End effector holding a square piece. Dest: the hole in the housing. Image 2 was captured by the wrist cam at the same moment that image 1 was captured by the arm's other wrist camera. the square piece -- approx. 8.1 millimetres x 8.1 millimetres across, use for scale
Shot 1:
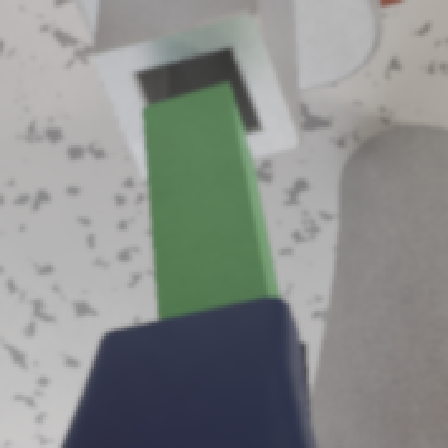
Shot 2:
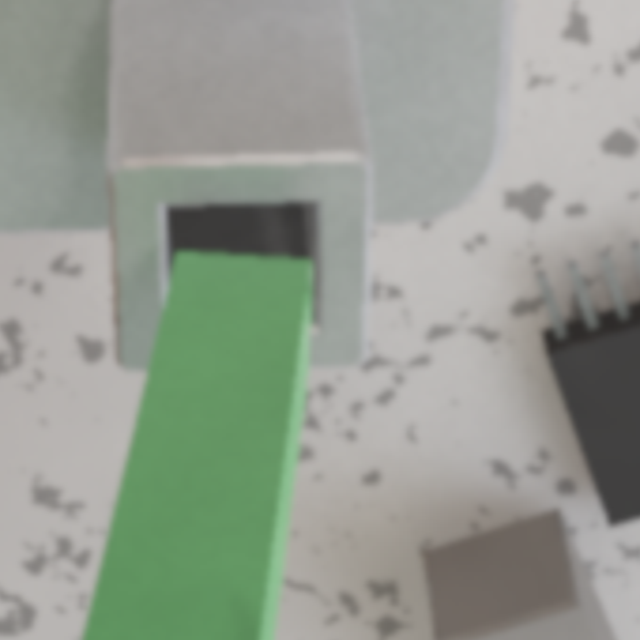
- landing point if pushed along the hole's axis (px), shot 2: [240, 268]
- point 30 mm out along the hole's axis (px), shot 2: [258, 594]
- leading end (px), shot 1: [197, 133]
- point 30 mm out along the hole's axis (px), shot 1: [191, 323]
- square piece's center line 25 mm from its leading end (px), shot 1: [219, 283]
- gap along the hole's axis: 5.1 mm
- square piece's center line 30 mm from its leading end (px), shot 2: [190, 601]
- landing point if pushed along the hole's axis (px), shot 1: [198, 100]
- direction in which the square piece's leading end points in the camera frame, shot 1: [-0.08, -0.40, 0.91]
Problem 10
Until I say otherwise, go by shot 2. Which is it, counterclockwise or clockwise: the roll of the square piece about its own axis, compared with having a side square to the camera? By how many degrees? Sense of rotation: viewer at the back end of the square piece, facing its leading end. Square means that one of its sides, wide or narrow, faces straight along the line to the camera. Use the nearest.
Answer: counterclockwise, 8°
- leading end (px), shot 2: [242, 316]
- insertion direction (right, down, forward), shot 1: [0.00, -0.54, 0.84]
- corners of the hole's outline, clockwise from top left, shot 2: [164, 208], [316, 204], [315, 328], [168, 331]
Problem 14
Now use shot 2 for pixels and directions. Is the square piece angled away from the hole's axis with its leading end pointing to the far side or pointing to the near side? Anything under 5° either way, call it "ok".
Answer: far side
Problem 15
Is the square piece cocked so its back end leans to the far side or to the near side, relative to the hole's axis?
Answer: near side
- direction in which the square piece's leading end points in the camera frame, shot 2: [0.12, -0.43, 0.90]
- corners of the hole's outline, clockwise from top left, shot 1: [134, 74], [231, 49], [260, 128], [166, 152]
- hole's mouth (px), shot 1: [198, 101]
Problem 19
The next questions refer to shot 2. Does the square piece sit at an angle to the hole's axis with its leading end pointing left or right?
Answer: right
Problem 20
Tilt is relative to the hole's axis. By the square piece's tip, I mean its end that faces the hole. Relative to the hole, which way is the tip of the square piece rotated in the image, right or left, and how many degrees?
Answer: Right, 6 degrees
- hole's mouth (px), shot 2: [241, 269]
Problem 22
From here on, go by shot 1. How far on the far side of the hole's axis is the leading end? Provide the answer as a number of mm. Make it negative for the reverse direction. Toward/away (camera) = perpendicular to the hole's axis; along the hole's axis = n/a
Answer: -0.1
